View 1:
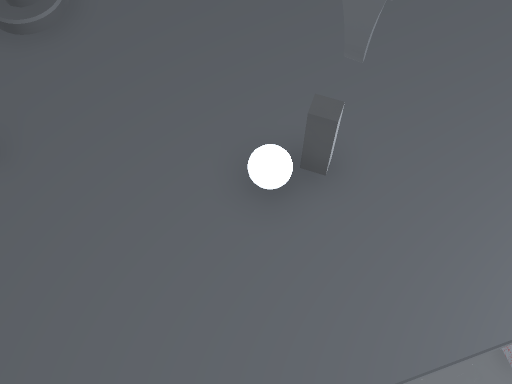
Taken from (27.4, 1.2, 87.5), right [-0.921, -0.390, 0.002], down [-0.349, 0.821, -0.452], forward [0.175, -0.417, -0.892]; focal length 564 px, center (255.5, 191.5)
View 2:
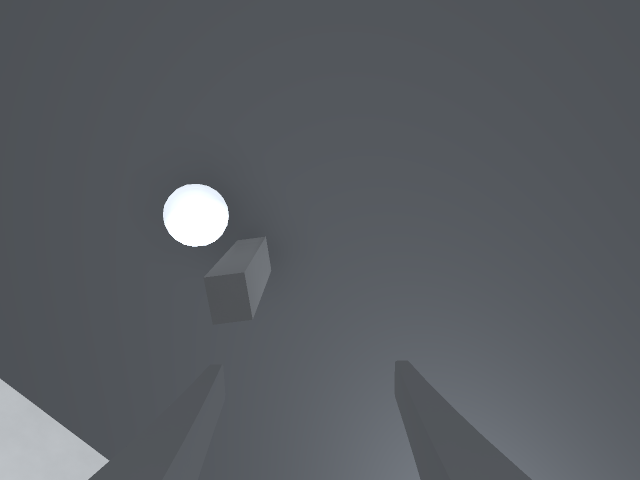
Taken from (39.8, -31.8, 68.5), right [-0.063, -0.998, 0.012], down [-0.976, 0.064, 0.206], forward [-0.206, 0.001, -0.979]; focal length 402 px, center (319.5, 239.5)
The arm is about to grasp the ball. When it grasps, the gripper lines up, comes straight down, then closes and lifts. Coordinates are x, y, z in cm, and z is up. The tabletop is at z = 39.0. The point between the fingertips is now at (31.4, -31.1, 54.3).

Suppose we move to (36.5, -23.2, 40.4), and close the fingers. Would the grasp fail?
No.

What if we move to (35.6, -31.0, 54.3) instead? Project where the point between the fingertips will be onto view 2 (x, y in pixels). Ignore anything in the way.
(298, 275)

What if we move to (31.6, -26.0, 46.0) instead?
(224, 303)

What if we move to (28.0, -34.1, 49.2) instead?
(371, 380)

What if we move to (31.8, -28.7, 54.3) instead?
(246, 372)
